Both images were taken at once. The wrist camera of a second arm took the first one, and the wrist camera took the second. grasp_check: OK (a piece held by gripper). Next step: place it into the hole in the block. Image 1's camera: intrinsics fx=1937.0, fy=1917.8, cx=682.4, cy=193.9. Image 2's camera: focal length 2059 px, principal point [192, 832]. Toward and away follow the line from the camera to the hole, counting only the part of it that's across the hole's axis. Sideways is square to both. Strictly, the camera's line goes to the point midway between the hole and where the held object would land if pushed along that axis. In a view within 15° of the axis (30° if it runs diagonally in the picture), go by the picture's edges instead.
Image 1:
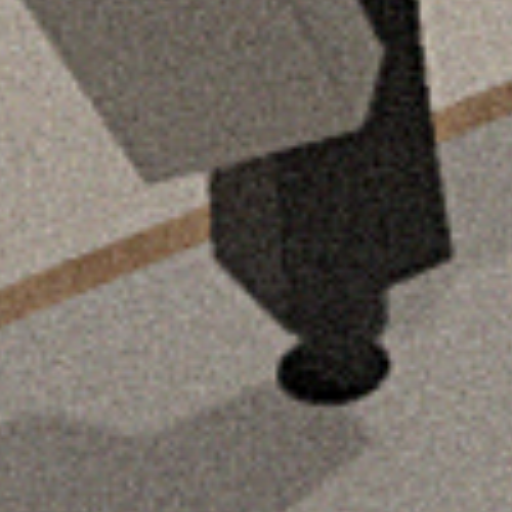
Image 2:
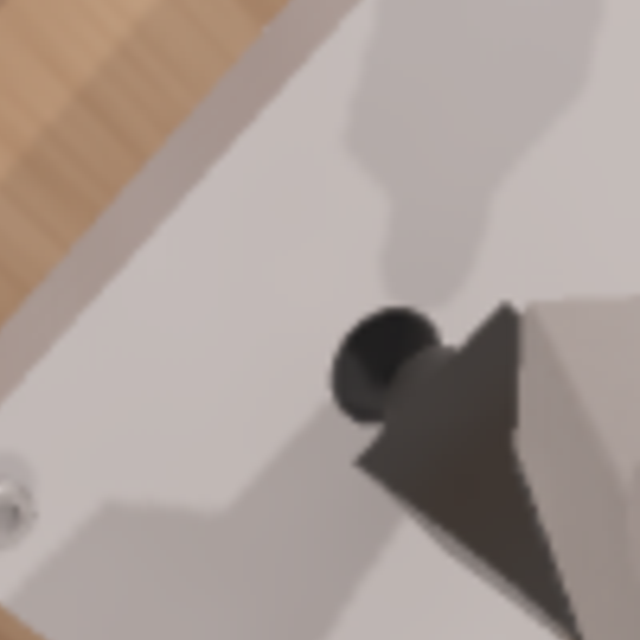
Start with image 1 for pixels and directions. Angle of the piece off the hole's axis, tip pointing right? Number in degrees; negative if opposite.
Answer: 0
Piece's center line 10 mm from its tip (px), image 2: [495, 447]
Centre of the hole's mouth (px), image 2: [387, 367]
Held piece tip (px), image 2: [432, 396]
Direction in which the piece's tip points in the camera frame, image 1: [-0.02, 0.80, 0.59]
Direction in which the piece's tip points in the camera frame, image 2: [-0.36, -0.52, 0.77]
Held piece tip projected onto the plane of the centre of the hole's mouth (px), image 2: [400, 371]
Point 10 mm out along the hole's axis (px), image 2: [446, 415]
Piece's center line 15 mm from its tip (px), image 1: [324, 176]
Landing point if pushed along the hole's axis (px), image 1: [346, 371]
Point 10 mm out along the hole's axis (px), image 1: [323, 276]
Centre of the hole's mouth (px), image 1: [333, 367]
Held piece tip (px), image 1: [340, 322]
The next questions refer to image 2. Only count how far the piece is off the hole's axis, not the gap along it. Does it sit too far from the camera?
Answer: Yes.
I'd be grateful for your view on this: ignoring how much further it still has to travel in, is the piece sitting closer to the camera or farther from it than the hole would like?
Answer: farther
